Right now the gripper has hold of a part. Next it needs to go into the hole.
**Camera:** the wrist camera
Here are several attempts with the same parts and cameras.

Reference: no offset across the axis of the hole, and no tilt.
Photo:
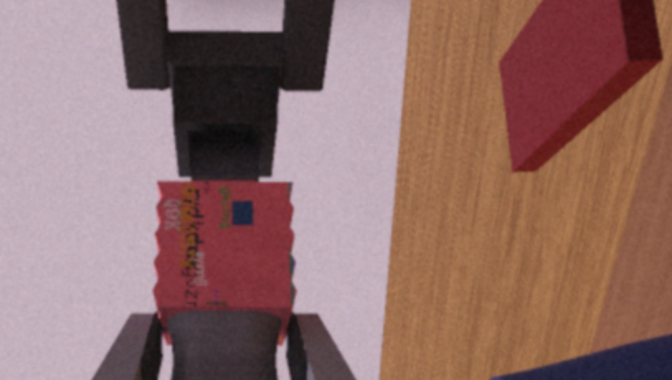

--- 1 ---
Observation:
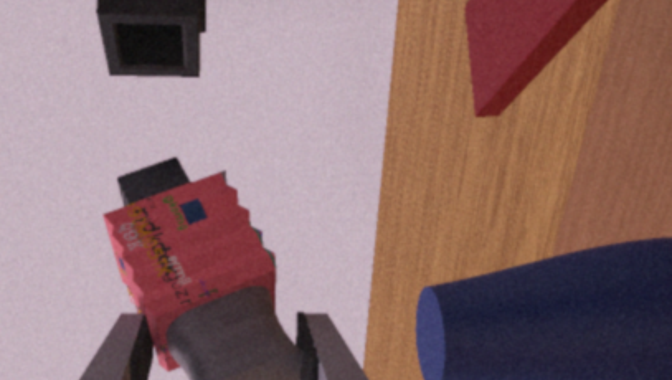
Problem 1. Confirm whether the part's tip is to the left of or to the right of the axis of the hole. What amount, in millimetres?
right, 1.2 mm
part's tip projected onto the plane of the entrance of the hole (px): (154, 73)
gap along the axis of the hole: 34.2 mm

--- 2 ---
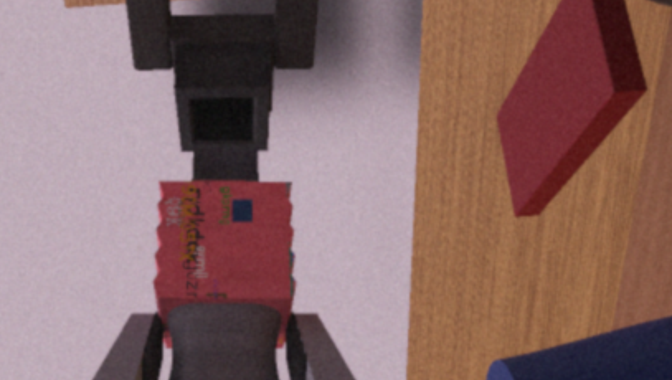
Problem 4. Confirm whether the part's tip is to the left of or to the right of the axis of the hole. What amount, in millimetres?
right, 0.7 mm
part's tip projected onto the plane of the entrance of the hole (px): (226, 114)
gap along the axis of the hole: 17.8 mm

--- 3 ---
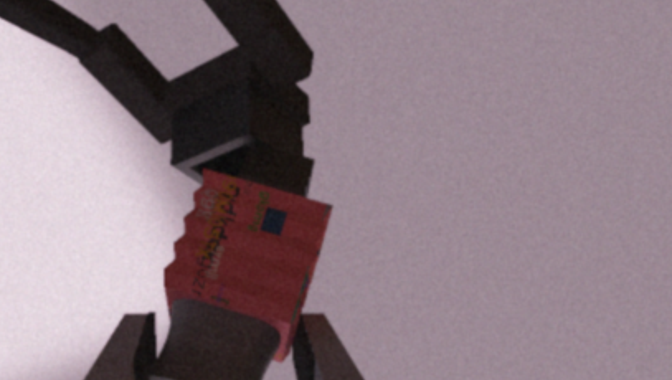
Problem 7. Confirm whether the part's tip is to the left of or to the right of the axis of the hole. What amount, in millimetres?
right, 10.8 mm
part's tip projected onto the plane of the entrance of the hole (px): (280, 158)
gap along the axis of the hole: 2.6 mm

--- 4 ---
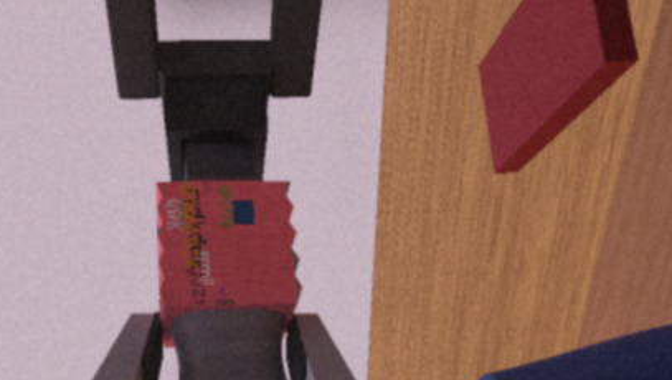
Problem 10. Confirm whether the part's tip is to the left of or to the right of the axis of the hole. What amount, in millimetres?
0.0 mm
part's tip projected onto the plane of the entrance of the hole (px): (216, 153)
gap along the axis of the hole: 2.0 mm

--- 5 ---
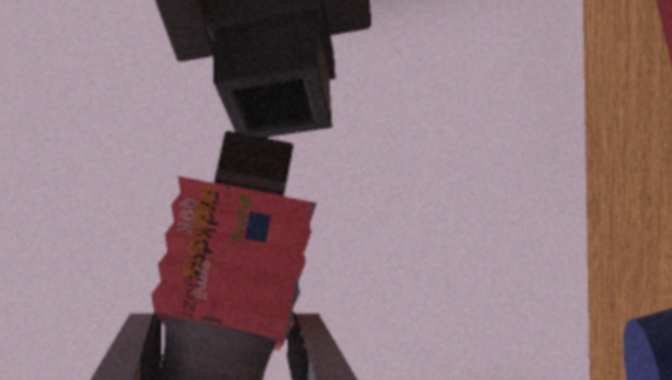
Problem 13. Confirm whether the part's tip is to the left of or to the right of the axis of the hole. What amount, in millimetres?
left, 4.1 mm
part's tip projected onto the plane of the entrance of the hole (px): (258, 101)
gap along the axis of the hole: 13.4 mm
